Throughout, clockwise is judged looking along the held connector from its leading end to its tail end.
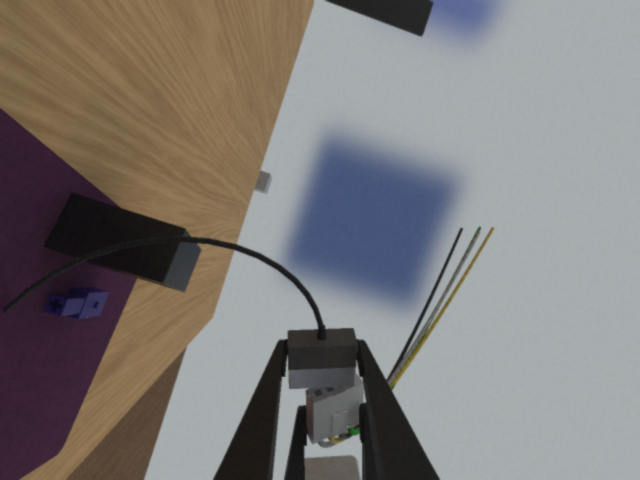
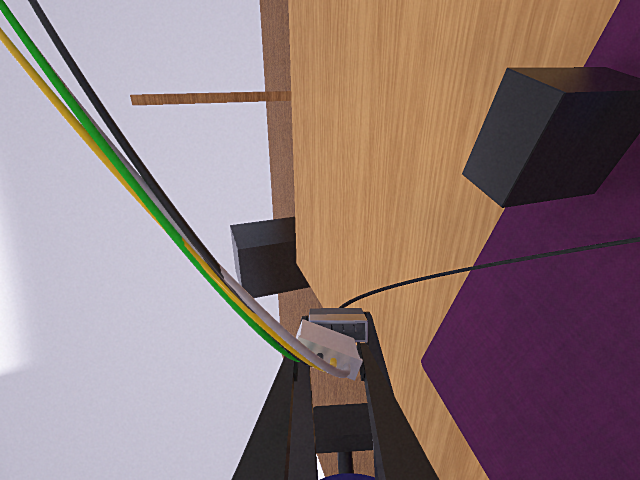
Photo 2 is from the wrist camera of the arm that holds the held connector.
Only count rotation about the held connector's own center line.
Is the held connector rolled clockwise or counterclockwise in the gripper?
Counterclockwise
